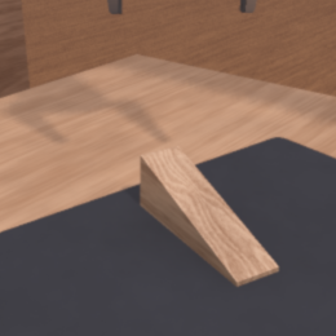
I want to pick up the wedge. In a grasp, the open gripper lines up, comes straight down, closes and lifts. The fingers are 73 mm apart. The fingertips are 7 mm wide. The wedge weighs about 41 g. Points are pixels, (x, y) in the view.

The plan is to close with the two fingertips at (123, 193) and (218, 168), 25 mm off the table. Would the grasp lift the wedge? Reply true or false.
true
